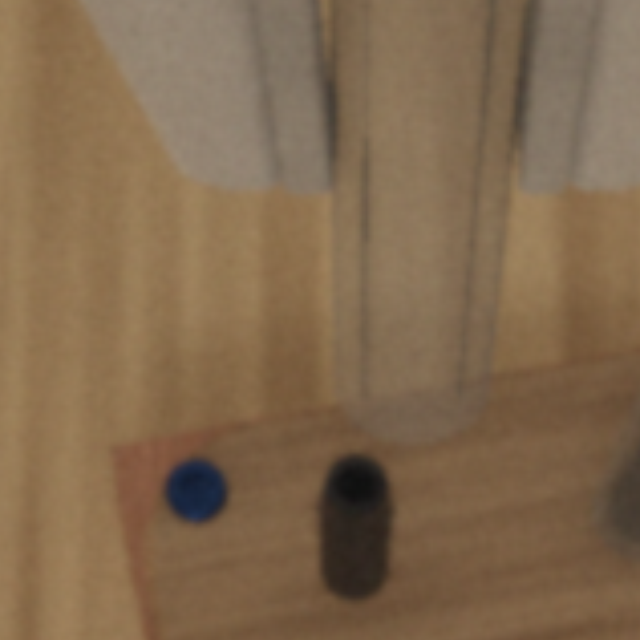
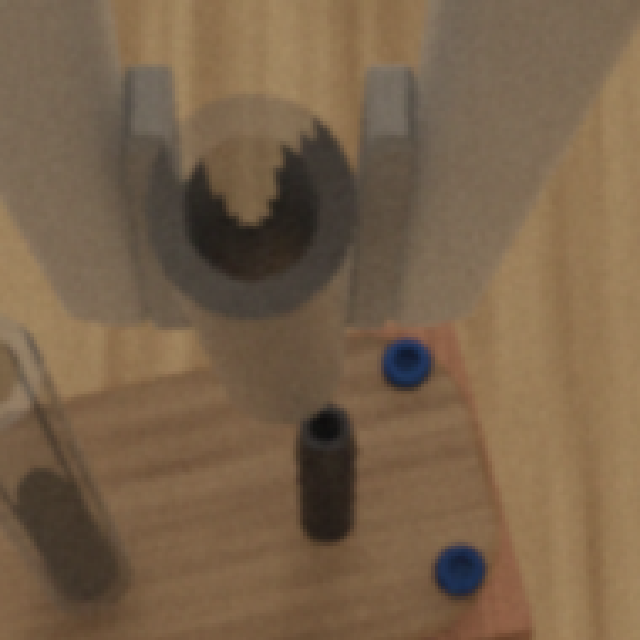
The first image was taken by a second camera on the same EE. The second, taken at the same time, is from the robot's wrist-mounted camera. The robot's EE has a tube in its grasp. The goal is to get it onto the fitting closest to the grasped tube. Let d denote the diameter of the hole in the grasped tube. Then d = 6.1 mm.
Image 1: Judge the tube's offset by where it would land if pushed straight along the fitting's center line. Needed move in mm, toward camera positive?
1.5 mm
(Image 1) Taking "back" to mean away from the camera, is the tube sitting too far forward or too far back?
too far back
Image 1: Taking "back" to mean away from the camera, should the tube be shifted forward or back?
forward
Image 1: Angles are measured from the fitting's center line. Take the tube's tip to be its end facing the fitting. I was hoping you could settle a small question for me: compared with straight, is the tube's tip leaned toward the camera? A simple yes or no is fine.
Yes
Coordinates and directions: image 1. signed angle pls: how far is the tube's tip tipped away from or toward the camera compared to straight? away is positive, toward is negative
-19°
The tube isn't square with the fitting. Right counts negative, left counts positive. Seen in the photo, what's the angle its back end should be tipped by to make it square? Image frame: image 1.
-2°
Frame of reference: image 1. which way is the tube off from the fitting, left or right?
right
